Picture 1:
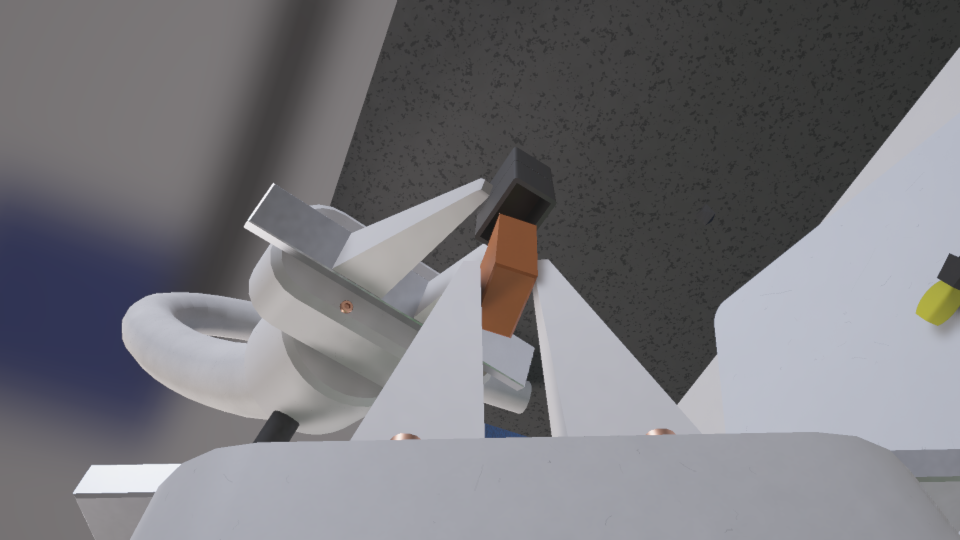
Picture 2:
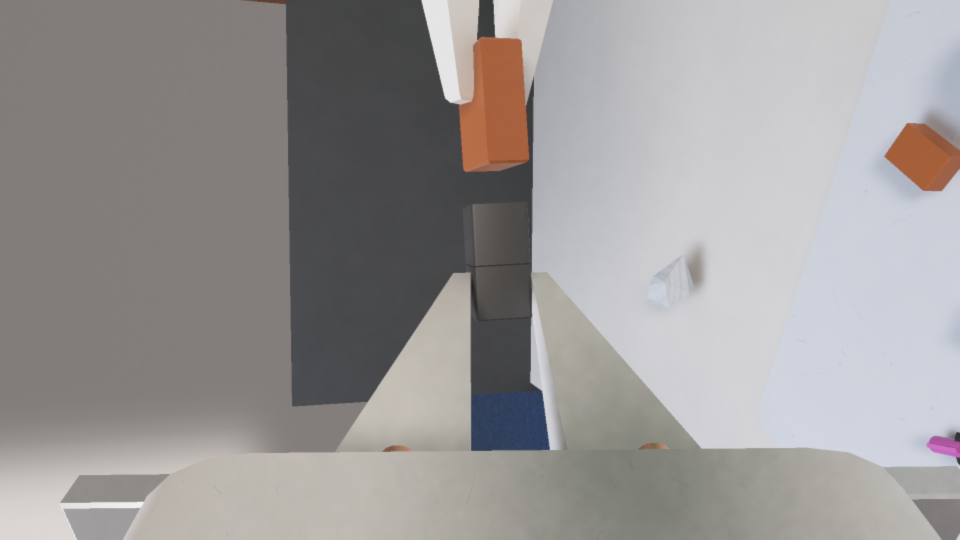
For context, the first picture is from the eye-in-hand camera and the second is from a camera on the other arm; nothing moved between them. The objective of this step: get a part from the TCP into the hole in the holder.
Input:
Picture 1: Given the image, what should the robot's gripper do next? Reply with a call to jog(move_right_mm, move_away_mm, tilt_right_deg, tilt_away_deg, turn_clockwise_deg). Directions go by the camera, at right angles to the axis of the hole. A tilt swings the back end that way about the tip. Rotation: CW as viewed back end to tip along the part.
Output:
jog(2.3, -4.1, 1, 0, 13)

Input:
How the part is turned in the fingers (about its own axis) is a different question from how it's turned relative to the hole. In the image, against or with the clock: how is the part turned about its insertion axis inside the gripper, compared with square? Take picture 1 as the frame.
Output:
with the clock

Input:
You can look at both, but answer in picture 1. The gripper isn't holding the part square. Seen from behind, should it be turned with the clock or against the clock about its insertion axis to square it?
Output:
It should be turned against the clock.
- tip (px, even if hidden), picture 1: (506, 247)
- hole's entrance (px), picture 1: (514, 220)
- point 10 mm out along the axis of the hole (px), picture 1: (515, 235)
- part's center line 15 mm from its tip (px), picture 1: (505, 274)
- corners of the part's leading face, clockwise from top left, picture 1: (501, 215), (533, 226), (511, 278), (480, 268)
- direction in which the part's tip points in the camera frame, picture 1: [0.06, -0.48, 0.88]
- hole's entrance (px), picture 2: (493, 206)
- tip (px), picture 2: (495, 167)
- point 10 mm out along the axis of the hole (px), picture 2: (491, 166)
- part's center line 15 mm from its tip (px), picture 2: (490, 106)
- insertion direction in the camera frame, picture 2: [0.05, 1.00, 0.04]
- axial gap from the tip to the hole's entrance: 9.2 mm
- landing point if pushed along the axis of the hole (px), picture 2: (496, 204)
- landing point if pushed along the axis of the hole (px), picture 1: (506, 233)

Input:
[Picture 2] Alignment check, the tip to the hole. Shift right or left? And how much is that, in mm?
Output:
1.0 mm left

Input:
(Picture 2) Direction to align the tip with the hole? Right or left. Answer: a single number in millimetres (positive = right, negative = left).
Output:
-1.0
